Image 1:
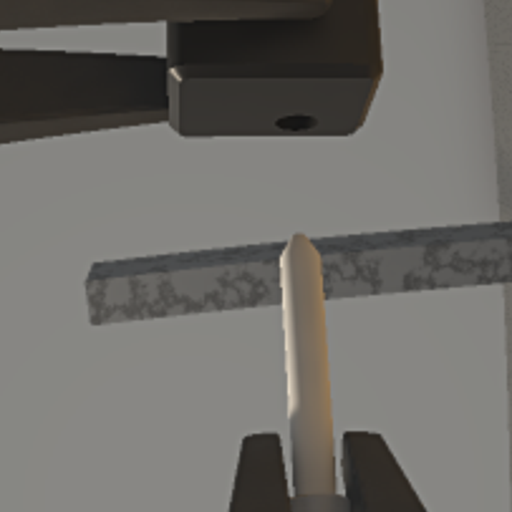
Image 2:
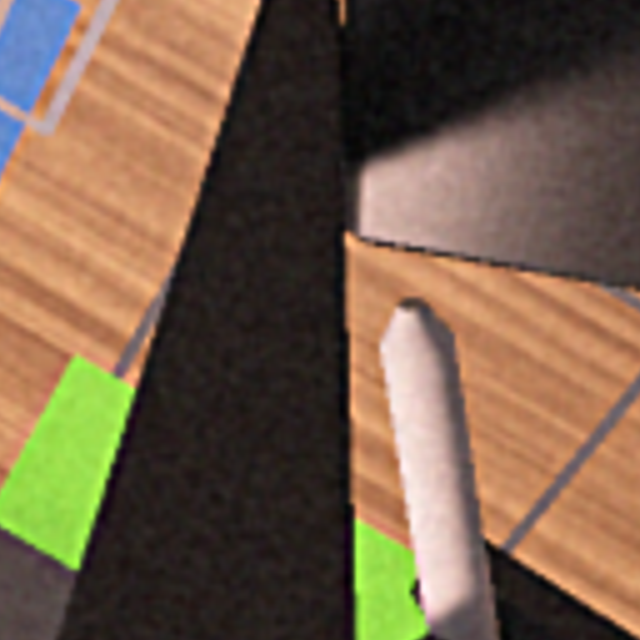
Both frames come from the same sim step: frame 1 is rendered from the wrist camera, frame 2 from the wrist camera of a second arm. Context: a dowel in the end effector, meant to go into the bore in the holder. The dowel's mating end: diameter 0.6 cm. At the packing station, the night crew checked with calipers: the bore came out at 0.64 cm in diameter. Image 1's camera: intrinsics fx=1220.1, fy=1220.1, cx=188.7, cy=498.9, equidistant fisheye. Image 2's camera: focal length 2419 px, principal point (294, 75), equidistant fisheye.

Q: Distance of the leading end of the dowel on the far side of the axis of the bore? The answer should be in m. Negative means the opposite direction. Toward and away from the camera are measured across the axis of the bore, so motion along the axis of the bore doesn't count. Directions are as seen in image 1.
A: 0.0043
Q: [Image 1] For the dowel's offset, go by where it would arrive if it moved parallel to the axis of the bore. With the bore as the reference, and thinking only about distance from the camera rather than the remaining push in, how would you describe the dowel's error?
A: Further from the camera than the target
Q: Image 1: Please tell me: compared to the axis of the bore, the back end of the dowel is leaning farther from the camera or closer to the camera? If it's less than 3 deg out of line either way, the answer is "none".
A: closer
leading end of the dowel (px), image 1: (298, 236)
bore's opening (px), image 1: (296, 123)
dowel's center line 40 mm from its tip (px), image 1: (315, 497)
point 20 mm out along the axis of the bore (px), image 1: (303, 251)
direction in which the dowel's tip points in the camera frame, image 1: [-0.03, -0.97, 0.25]
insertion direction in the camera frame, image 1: [-0.02, -1.00, 0.06]
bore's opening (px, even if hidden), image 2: (479, 131)
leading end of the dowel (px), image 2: (411, 303)
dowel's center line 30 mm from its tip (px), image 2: (457, 597)
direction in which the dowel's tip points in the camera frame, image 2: [-0.16, -0.88, -0.44]
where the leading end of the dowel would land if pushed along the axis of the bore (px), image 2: (422, 122)
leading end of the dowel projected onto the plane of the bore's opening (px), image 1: (294, 133)
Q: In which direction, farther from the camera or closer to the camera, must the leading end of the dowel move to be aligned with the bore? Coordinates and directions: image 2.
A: closer
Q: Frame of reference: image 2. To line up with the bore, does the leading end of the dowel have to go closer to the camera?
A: yes
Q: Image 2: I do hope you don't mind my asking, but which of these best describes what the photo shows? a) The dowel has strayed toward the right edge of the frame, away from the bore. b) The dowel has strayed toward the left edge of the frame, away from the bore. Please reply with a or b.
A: b
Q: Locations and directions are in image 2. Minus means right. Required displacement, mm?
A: -4.3 mm
